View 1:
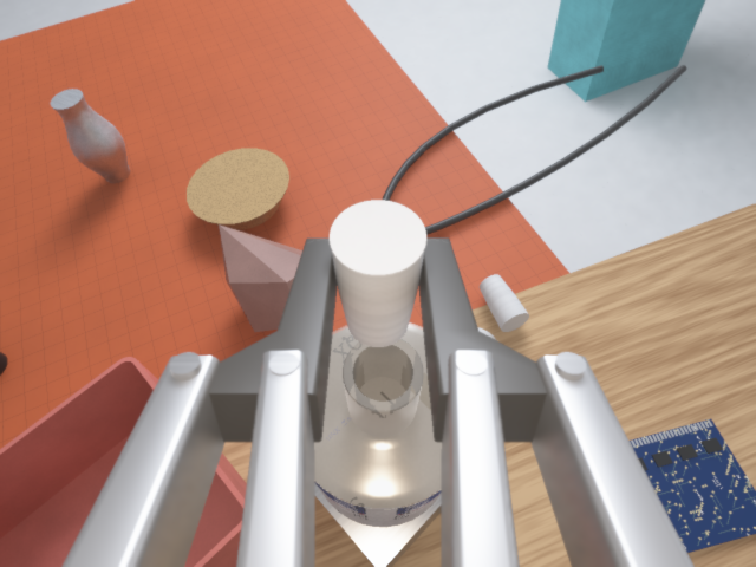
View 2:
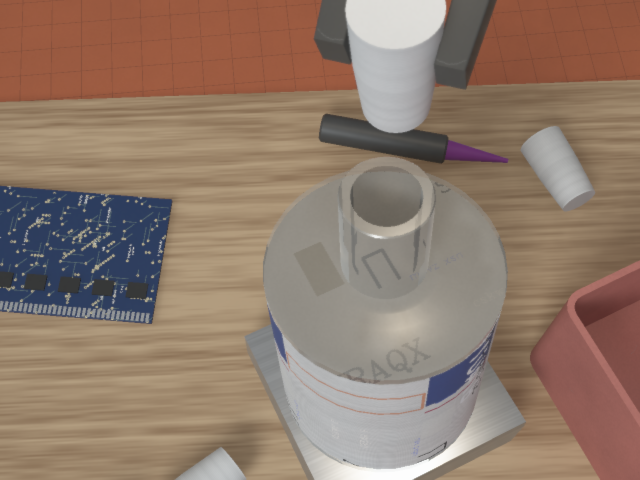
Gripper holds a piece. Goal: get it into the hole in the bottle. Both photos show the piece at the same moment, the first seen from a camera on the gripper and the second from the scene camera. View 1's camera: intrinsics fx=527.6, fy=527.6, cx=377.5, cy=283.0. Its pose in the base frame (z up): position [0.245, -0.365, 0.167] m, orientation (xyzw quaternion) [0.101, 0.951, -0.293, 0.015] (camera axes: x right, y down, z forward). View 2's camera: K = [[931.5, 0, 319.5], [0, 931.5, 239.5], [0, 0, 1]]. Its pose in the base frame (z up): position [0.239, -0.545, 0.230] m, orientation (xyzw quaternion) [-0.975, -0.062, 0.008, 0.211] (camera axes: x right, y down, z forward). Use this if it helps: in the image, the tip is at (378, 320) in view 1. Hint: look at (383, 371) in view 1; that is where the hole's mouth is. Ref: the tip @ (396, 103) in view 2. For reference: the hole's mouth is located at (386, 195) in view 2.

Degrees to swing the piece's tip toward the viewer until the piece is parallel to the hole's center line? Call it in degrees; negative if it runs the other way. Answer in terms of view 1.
-6
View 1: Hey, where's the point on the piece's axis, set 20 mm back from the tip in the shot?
(378, 273)
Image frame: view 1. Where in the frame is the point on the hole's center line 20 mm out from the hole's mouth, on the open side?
(383, 347)
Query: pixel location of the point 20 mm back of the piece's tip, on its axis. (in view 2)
(395, 48)
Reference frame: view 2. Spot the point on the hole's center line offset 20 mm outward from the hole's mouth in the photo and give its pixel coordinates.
(388, 149)
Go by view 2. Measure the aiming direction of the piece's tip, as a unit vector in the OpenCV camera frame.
[0.08, 0.42, 0.90]
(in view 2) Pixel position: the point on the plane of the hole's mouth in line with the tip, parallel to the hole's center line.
(392, 197)
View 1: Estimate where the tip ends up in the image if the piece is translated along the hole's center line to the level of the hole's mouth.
(378, 371)
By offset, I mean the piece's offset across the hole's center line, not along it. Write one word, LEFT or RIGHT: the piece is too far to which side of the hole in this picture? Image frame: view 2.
RIGHT
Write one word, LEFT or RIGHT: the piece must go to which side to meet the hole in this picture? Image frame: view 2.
LEFT
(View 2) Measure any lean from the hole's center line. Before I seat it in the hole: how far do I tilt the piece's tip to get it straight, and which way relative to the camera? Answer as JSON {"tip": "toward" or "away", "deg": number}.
{"tip": "toward", "deg": 6}
